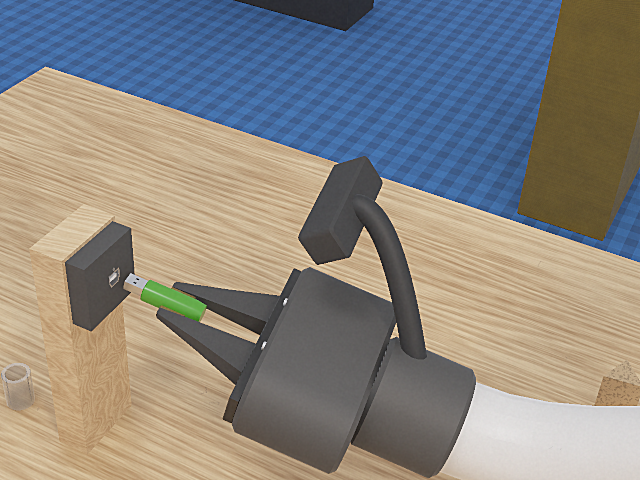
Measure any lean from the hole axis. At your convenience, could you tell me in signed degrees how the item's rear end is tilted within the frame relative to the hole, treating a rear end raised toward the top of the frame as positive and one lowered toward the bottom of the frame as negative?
-2°
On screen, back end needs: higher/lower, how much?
Higher, 2°
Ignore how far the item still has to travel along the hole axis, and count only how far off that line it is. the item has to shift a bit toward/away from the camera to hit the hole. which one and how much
toward, 2.5 mm
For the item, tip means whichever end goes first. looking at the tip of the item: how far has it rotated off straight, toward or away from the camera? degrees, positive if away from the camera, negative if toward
-16°
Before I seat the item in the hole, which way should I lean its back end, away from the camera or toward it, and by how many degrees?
Toward the camera, by 16 degrees.
